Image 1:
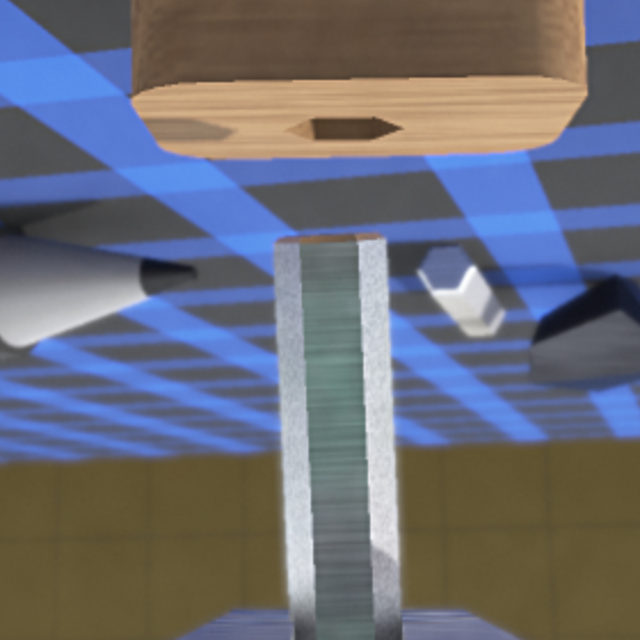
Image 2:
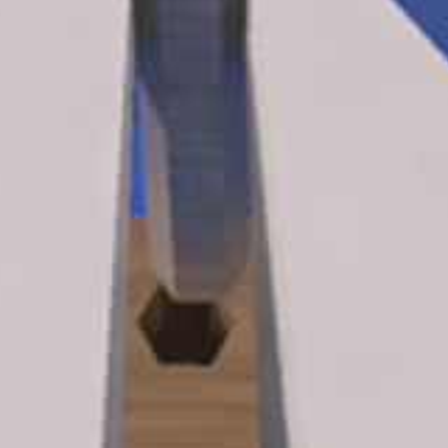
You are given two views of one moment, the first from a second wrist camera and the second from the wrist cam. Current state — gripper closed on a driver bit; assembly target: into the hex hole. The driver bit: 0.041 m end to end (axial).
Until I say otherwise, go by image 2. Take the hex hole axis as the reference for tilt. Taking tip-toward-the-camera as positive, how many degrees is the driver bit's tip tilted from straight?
10 degrees
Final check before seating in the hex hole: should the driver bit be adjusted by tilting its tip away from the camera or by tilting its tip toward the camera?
It should be adjusted by tilting its tip 10° away from the camera.
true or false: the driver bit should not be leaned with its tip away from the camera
false
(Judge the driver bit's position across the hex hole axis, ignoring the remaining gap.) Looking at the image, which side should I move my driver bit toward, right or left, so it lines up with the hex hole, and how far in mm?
Left, 1.3 mm
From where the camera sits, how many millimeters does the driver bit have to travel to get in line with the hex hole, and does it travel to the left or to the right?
1.3 mm, to the left
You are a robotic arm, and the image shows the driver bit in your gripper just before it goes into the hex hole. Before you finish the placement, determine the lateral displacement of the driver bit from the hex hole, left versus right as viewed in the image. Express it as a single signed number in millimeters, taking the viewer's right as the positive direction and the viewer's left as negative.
+1.3 mm
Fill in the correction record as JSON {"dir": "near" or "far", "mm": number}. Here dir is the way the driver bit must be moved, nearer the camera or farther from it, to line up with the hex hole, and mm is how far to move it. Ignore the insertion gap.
{"dir": "near", "mm": 2.1}
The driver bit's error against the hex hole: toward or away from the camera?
Away
